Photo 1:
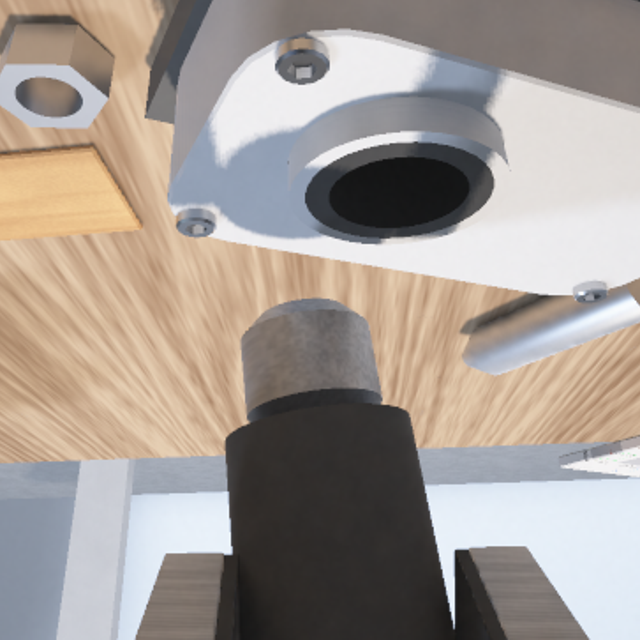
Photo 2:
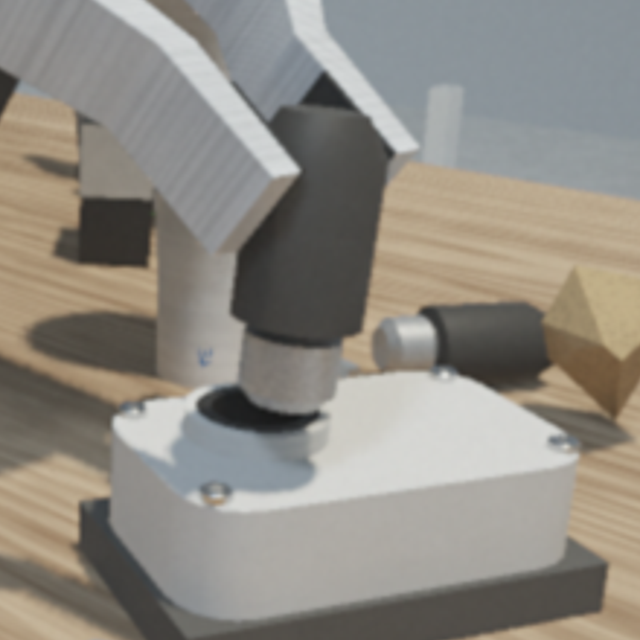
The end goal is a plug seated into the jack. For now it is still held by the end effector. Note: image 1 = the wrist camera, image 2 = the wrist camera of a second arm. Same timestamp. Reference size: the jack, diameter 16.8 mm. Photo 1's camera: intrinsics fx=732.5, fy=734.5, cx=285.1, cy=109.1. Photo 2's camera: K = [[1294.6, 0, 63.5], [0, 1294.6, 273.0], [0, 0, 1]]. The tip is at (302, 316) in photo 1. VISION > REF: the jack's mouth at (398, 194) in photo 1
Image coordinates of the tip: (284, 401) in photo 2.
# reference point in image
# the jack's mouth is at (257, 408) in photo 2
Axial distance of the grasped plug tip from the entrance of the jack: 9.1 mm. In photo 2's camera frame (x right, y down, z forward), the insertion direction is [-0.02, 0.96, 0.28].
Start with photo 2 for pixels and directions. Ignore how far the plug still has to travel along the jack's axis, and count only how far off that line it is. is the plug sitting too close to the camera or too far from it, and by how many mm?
too close to the camera, 18.3 mm

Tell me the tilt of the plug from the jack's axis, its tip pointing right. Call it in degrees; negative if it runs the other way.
-4

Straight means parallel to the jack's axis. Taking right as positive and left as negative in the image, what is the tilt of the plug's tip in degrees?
-4°

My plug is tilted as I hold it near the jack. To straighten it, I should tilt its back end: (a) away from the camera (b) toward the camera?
b

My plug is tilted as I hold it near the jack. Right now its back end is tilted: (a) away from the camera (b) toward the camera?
a
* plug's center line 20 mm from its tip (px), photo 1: (325, 487)
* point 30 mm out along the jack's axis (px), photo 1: (433, 468)
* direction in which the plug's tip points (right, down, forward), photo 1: [-0.12, -0.80, 0.59]
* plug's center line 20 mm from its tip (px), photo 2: (300, 284)
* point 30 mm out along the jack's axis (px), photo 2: (267, 249)
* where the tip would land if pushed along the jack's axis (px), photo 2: (280, 451)
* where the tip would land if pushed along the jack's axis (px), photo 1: (300, 251)
